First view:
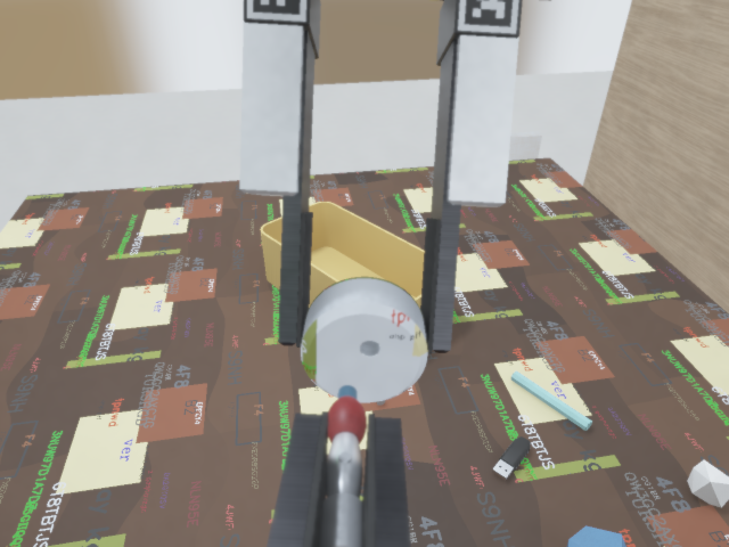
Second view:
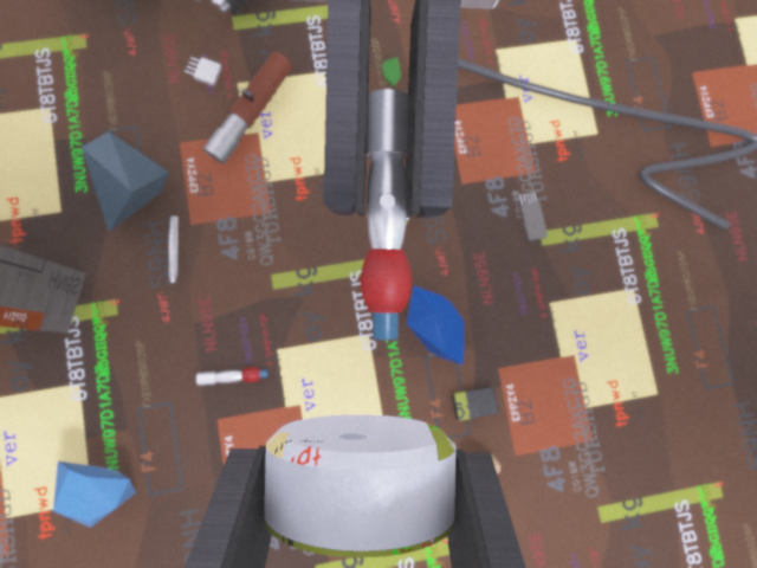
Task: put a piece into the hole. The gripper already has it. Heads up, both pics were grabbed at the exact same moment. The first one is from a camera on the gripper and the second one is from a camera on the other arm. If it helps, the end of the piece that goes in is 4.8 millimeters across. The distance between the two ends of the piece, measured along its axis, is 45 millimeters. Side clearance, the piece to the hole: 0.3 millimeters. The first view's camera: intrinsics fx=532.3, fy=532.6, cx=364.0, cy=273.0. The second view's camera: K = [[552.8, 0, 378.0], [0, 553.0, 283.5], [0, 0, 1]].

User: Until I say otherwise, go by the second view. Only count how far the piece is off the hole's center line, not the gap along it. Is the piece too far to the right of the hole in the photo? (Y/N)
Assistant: Y

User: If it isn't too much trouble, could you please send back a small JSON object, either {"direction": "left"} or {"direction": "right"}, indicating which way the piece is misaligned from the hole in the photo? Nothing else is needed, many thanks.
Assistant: {"direction": "right"}

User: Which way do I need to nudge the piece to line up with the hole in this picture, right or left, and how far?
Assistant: Left, 6 mm

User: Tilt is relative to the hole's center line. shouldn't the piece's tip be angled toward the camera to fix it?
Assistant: yes
